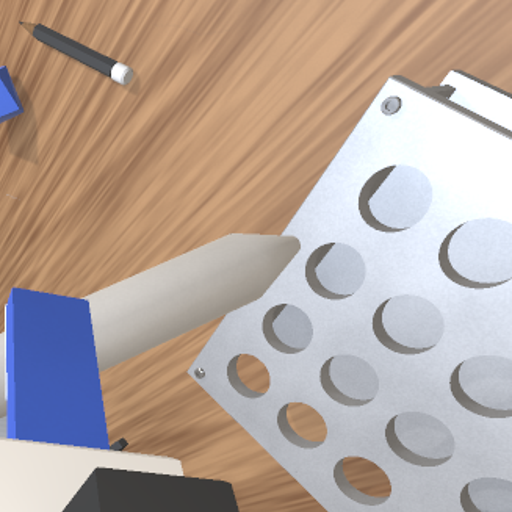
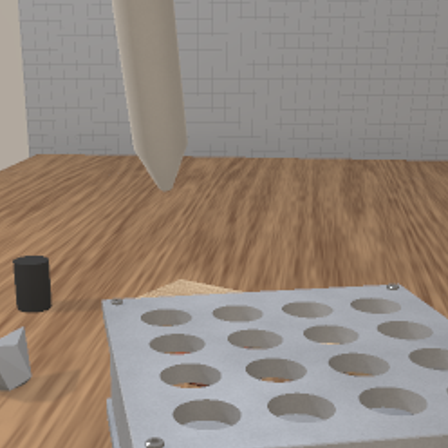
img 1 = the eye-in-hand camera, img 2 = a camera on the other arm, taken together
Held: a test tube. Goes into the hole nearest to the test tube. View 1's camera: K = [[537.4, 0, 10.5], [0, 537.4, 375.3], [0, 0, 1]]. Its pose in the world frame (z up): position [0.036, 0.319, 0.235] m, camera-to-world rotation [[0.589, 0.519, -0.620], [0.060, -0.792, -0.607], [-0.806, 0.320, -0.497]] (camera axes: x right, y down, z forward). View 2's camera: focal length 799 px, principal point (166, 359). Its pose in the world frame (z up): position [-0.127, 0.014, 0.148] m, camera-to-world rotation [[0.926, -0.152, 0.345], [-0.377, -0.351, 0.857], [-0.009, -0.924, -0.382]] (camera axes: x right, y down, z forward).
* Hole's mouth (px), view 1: (393, 199)
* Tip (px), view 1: (293, 244)
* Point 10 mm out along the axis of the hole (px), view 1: (377, 204)
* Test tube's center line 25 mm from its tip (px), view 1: (211, 281)
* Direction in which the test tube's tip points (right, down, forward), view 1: [0.90, -0.40, 0.16]
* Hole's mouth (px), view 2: (166, 317)
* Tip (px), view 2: (165, 187)
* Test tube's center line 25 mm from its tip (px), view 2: (157, 118)
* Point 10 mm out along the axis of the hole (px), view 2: (166, 291)
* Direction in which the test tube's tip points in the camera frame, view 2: [0.11, 0.73, 0.67]
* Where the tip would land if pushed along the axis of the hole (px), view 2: (167, 321)
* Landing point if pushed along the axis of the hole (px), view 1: (381, 212)

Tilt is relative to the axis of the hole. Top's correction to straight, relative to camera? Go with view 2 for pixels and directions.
20° away from the camera.

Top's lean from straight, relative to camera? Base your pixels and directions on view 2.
20° toward the camera.

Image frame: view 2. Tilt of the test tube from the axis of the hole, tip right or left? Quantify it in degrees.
6° right

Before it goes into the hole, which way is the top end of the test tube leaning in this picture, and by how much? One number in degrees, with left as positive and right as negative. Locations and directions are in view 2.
6°

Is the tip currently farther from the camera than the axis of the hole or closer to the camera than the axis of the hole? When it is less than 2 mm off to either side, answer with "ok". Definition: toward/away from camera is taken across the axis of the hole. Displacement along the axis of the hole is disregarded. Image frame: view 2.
Closer

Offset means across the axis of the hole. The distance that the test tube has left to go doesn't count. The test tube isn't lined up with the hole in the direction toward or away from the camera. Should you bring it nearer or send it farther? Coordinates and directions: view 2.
Farther

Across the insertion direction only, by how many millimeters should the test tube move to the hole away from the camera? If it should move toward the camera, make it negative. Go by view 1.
-3.9 mm

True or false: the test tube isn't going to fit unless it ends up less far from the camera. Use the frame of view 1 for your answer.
True
